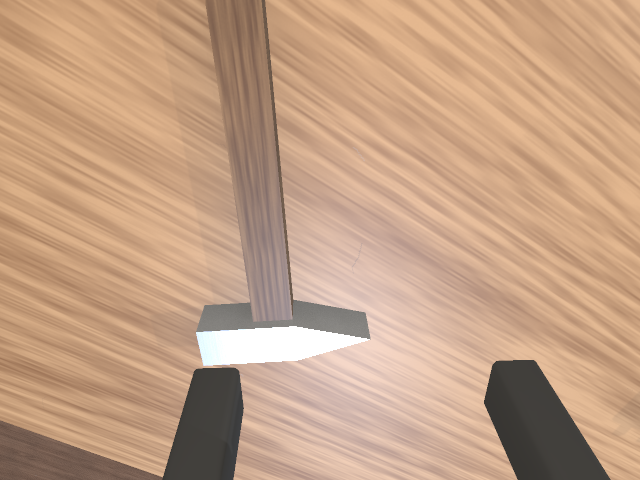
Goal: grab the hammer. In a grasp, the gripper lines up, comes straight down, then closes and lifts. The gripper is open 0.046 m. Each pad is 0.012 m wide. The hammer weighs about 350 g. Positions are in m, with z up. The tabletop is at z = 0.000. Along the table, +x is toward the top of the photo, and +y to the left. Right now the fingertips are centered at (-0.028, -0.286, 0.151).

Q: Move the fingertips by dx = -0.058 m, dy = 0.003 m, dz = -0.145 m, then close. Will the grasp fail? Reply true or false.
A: true

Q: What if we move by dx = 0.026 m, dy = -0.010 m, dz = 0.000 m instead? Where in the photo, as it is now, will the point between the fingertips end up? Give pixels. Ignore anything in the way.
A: (434, 262)

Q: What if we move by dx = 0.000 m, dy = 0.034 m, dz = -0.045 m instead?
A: (222, 261)

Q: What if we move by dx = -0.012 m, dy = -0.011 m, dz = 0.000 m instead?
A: (415, 425)
